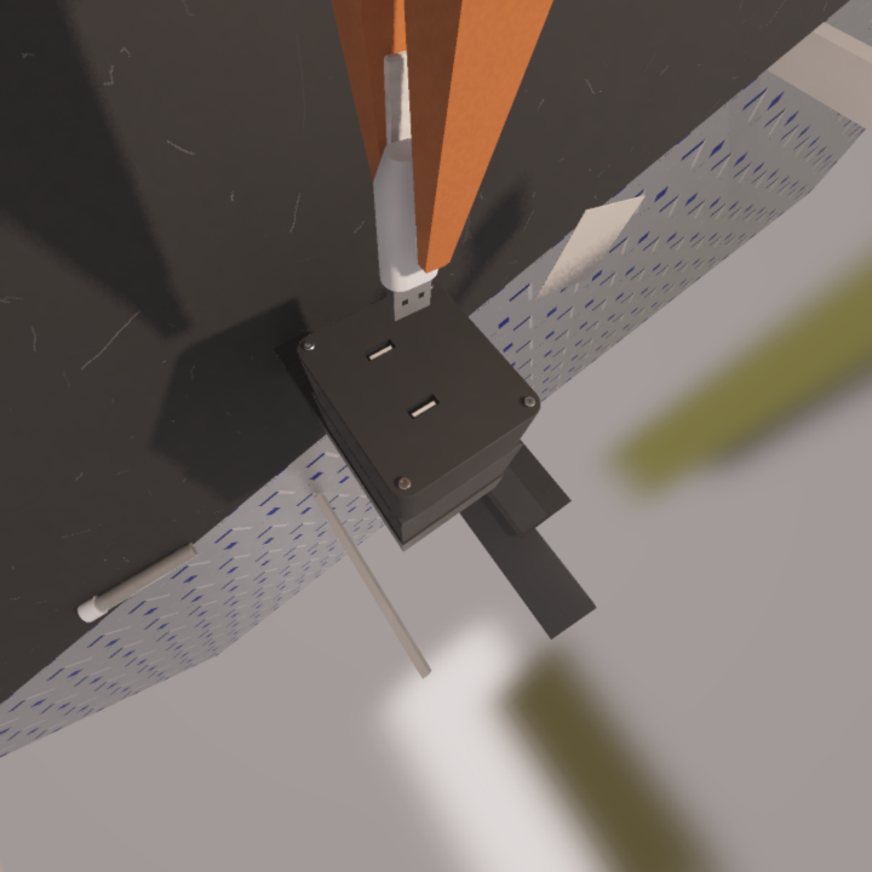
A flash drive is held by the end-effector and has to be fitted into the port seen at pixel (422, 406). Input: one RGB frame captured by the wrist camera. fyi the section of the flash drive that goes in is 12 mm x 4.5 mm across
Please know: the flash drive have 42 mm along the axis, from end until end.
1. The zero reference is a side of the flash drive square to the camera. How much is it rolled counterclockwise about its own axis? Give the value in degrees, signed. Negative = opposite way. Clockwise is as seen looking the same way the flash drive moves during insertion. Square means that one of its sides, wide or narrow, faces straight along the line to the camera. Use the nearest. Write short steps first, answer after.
Across its tip, its midline runs from (391, 316) to (425, 300)
Square to the camera, that would run from (387, 307) to (429, 309)
So it's rolled about 33° counterclockwise
Final answer: 33

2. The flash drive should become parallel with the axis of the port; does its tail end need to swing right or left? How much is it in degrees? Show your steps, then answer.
Tip at (408, 308)
30 mm back along its center line: (409, 209)
If it were straight, that would be at (408, 213)
The difference has a component of 1.3 px right
At about 4.56 px/mm, that's 1.3 / 4.56 = 0.3 mm
Its tail end leans asin(0.3 / 30) = 1° that way, so its tip points left
Final answer: 1 deg left

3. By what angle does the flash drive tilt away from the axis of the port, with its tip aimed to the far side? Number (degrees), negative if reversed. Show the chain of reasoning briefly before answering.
If it were straight, the flash drive would be seen about 41° from end-on
It's seen about 44° from end-on
Its tail end leans 44 - 41 = 3° to the far side, so its tip points to the near side
Final answer: -3

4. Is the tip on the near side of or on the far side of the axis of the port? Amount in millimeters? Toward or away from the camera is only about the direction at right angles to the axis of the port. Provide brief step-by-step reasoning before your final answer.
Tip at (408, 308), port at (422, 406)
Gap along the axis ≈ 37.7 mm
Pushed straight in, it lands at (408, 377)
Its miss has a component of 28.4 px to the far side
Scale that way ≈ 2.33 px/mm
Offset = 28.4 / 2.33 = 12.2 mm
Final answer: 12.2 mm to the far side
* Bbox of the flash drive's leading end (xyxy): [386, 295, 430, 321]
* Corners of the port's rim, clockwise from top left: (405, 409), (432, 393), (440, 402), (412, 419)
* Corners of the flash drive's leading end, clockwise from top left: (386, 311), (421, 295), (430, 305), (395, 321)
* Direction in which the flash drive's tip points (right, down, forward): [-0.06, 0.42, 0.91]
